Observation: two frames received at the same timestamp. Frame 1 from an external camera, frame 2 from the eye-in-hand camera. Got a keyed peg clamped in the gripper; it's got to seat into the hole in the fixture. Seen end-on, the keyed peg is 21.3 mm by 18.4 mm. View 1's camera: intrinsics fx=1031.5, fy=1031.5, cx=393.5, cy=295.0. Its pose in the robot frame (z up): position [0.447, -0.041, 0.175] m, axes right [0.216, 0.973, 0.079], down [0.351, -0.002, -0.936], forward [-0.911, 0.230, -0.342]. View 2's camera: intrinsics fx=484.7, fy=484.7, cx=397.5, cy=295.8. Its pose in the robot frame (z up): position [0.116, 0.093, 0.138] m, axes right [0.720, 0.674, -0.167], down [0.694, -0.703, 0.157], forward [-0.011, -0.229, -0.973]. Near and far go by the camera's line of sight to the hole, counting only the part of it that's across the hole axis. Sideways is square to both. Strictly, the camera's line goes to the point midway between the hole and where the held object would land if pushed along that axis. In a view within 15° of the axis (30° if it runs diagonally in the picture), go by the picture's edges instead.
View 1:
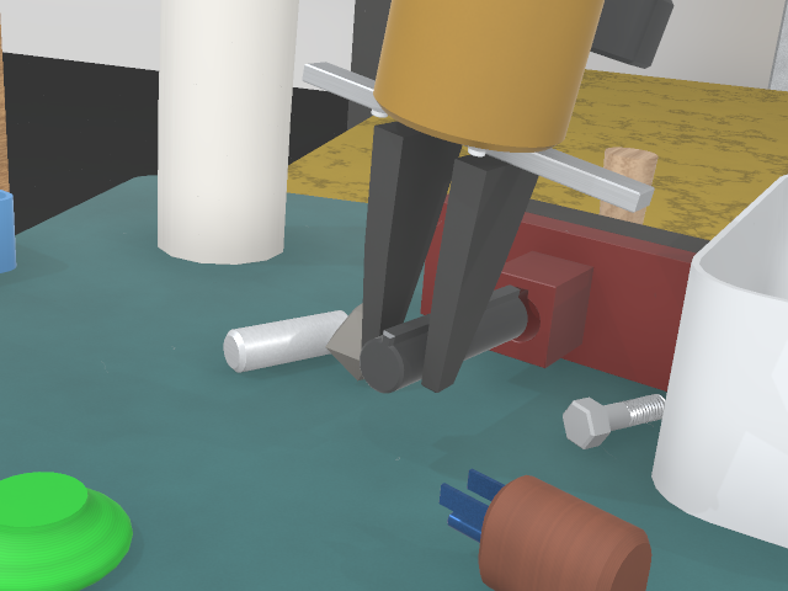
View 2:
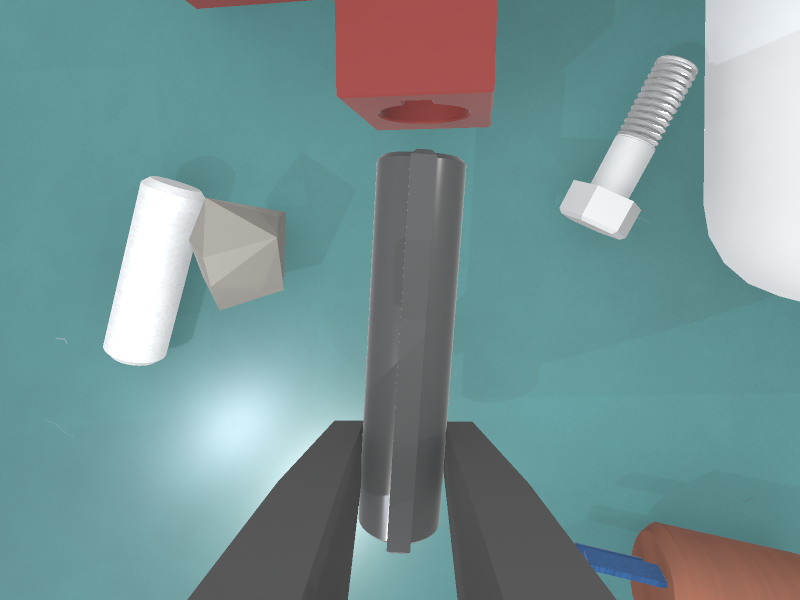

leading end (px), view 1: x=508, y=315
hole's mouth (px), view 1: x=518, y=318
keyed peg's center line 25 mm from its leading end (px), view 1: x=472, y=329
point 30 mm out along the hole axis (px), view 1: x=479, y=339
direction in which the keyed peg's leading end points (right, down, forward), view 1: [0.60, -0.19, 0.77]
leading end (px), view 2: x=421, y=158
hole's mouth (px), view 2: x=424, y=114
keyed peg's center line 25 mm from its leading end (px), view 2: x=414, y=279
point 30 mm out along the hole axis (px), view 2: x=422, y=257
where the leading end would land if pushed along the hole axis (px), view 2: x=422, y=110
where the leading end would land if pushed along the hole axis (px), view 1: x=519, y=308
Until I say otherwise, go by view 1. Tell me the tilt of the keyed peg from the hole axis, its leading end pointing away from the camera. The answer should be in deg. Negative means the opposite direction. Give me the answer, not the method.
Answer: -1
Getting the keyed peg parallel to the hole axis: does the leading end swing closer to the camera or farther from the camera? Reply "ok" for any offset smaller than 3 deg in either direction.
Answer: ok
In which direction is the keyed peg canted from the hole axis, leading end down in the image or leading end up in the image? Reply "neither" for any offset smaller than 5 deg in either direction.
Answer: neither
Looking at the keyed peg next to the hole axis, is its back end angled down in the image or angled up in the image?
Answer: up
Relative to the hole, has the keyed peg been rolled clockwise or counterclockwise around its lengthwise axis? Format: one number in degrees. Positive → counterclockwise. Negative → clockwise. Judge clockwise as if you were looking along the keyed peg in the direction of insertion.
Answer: -9
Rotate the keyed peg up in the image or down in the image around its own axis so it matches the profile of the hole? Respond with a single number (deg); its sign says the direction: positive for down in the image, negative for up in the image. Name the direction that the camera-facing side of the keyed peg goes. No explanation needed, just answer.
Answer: -9
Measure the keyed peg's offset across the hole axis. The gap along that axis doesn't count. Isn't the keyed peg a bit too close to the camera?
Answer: Yes
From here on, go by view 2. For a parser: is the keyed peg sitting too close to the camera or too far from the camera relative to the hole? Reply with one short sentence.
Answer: It is too close to the camera.
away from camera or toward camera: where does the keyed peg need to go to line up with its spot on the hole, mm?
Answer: away from camera, 4.2 mm
